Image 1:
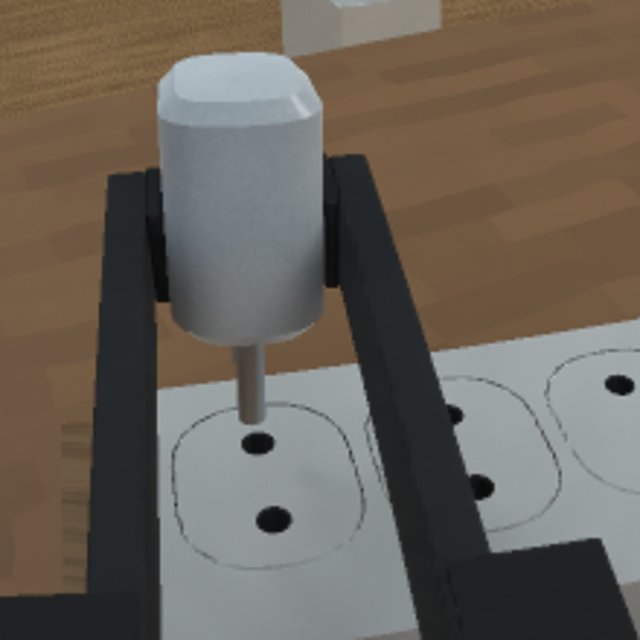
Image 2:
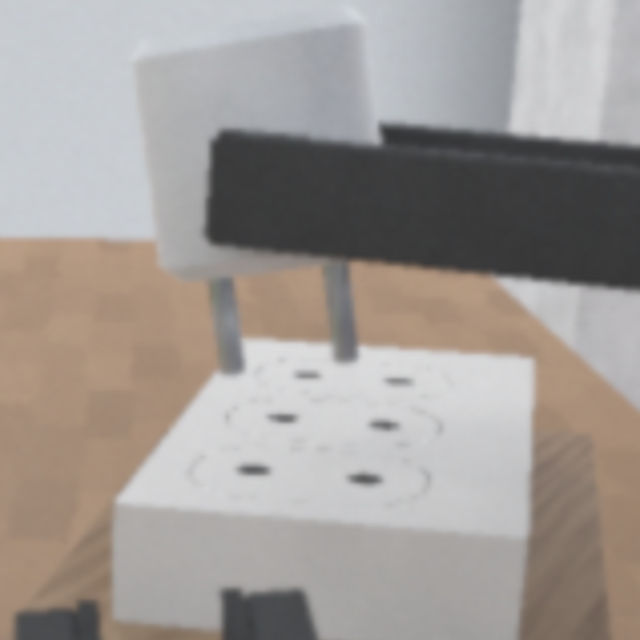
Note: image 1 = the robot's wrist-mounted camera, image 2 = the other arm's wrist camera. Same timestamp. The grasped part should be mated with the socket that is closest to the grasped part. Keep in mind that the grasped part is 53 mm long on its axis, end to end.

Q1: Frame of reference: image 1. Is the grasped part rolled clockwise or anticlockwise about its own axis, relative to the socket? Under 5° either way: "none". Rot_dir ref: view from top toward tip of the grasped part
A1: none
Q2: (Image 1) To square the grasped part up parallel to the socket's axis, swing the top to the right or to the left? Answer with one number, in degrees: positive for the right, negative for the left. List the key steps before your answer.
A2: Tip at [248, 389]
50 mm back along its center line: [236, 97]
If it were straight, that would be at [229, 120]
The difference has a component of 9.0 px to the right
At about 6.91 px/mm, that's 9.0 / 6.91 = 1.3 mm
Its top leans asin(1.3 / 50) = 1° that way, so its tip points to the left
=> -1
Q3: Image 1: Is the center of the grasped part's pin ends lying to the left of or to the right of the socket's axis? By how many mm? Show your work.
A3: Tip at [248, 389], socket at [265, 480]
Gap along the axis ≈ 18.1 mm
Pushed straight in, it lands at [253, 465]
Its miss has a component of 11.1 px to the left
Scale that way ≈ 5.68 px/mm
Offset = 11.1 / 5.68 = 2.0 mm
=> Left, 2.0 mm
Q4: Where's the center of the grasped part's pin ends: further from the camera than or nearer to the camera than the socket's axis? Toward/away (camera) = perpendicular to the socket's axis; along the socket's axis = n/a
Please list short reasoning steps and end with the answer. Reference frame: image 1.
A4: Image 1: tip at [248, 389], socket at [265, 480]
Image 2: tip at [289, 368], socket at [309, 474]
Let g be the gap along the axis, d the offset away from image 1's camera, and s the offset to the right in image 1
s ≈ -1.9 mm
In image 1 it looks 15.3 mm out along the axis: 0.69 g + 0.72 d + 0.01 s = 15.3
In image 2 it looks -4.2 mm across the axis (right is positive): -0.98 d + 0.21 s = -4.2
Solving: g = 18.2 mm, d = 3.9 mm
=> Further
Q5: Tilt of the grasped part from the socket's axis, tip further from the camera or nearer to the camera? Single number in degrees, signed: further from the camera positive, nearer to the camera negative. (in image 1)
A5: -11
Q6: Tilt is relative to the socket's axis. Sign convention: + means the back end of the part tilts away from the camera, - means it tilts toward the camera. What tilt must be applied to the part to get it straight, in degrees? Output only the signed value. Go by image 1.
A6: -11
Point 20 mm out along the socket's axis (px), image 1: [260, 395]
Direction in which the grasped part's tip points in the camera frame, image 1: [0.04, 0.94, 0.35]
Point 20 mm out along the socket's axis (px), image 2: [316, 356]
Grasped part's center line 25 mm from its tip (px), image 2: [269, 212]
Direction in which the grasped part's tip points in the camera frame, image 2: [0.15, 0.94, 0.31]
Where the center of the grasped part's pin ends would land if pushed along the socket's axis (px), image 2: [283, 475]
